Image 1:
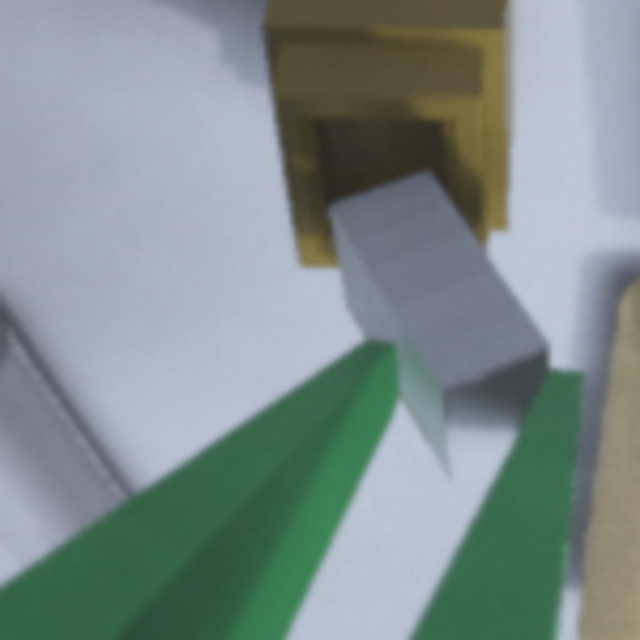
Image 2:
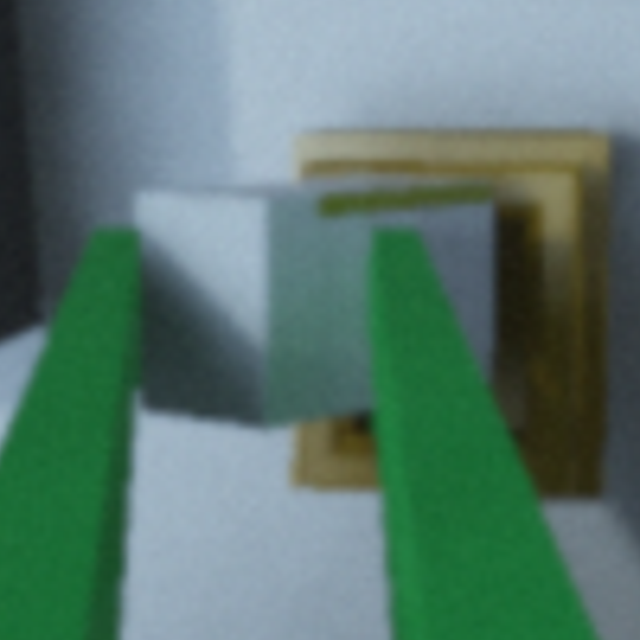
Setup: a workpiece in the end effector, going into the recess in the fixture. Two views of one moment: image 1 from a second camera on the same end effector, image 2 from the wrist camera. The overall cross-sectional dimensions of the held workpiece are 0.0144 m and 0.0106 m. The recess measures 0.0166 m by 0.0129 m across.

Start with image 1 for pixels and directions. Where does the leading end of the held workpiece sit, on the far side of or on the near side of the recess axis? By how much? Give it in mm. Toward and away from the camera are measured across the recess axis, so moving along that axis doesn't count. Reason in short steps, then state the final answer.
Tip at (384, 237), recess at (383, 190)
Gap along the axis ≈ 2.6 mm
Pushed straight in, it lands at (387, 219)
Its miss has a component of 28.8 px to the far side
Scale that way ≈ 6.99 px/mm
Offset = 28.8 / 6.99 = 4.1 mm
Final answer: 4.1 mm to the far side
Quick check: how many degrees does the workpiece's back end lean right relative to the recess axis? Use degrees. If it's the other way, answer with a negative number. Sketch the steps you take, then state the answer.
Tip at (384, 237)
20 mm back along its center line: (472, 374)
If it were straight, that would be at (366, 394)
The difference has a component of 103.4 px right
At about 10.88 px/mm, that's 103.4 / 10.88 = 9.5 mm
Its back end leans asin(9.5 / 20) = 28° that way, so its tip points left
Final answer: 28
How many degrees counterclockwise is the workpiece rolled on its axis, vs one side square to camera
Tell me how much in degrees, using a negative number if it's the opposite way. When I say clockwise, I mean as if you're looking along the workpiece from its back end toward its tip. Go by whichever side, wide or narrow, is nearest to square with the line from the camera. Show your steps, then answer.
Across its tip, its midline runs from (336, 255) to (432, 220)
Square to the camera, that would run from (340, 265) to (428, 210)
So it's rolled about 17° clockwise
Final answer: -17
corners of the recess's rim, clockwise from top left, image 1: (311, 126), (442, 128), (450, 248), (328, 246)
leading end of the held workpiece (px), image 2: (431, 277)
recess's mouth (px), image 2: (435, 330)
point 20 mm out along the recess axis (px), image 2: (406, 368)
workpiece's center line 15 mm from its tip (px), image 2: (304, 294)
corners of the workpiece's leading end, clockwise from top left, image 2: (372, 175), (494, 180), (493, 382), (372, 368)
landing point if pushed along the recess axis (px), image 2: (435, 273)
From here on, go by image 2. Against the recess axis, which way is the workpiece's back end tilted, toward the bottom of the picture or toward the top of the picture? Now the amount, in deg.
0°
